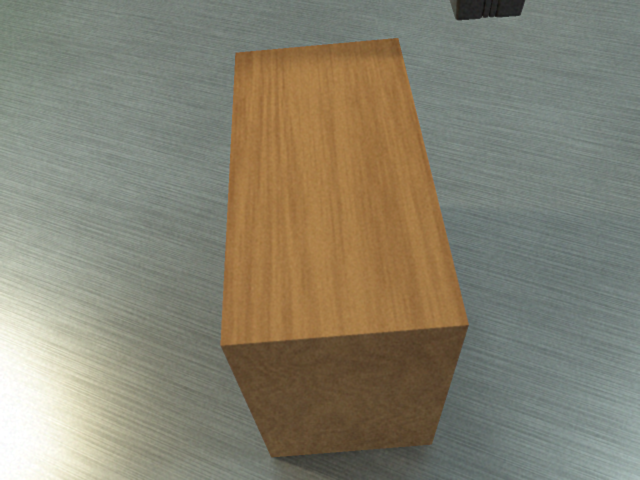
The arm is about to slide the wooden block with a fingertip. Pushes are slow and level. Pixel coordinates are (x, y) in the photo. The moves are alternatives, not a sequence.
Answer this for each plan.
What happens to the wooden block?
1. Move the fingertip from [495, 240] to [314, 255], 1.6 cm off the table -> It slides, and turns counterclockwise by about 45° (seen from above).
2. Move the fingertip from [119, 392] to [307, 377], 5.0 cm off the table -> It slides, and turns counterclockwise by about 25° (seen from above).
